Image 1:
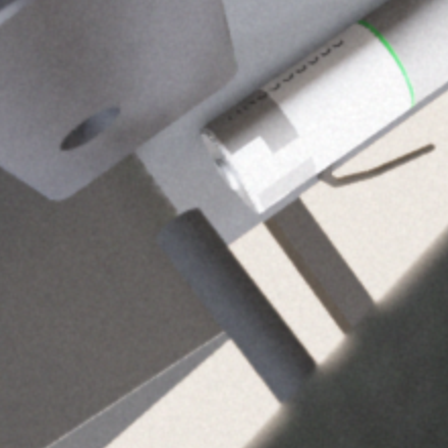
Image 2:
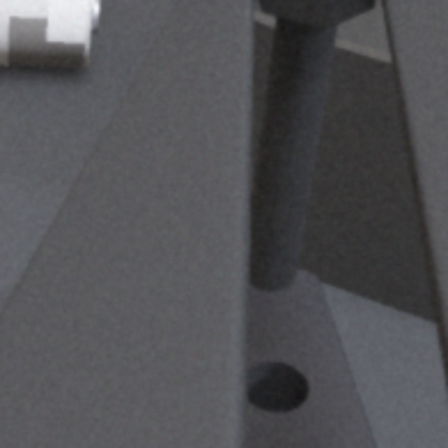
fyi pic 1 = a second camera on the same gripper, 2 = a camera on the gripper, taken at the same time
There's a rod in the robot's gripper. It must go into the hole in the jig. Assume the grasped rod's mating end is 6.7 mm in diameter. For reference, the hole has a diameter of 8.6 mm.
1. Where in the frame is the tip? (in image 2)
(269, 270)

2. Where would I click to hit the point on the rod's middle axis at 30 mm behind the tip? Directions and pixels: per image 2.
(298, 76)

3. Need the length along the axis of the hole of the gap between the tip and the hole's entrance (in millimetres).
14.8 mm

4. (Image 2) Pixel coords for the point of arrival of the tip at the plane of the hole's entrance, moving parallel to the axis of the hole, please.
(256, 366)

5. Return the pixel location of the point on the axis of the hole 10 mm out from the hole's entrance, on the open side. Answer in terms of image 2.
(283, 321)

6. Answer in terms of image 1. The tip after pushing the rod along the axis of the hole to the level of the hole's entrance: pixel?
(106, 127)

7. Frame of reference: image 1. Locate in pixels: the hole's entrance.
(90, 129)

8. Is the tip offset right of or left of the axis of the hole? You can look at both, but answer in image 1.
right

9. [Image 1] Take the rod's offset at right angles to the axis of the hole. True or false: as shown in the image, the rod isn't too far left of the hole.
True

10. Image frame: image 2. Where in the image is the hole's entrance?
(275, 386)

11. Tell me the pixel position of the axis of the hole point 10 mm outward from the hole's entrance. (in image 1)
(140, 197)

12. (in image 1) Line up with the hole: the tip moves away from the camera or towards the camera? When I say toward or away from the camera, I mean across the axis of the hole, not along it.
towards

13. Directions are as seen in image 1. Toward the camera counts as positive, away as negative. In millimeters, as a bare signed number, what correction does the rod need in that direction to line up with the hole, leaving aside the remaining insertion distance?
3.5

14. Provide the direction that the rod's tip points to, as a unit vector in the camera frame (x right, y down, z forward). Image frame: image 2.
[-0.13, 0.85, 0.51]

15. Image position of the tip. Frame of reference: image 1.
(178, 225)

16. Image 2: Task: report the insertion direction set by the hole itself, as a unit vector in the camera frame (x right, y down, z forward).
[-0.12, 0.92, 0.37]

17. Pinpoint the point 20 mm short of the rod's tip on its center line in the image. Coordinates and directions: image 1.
(275, 353)

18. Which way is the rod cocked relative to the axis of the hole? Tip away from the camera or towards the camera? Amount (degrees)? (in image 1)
away, 9°
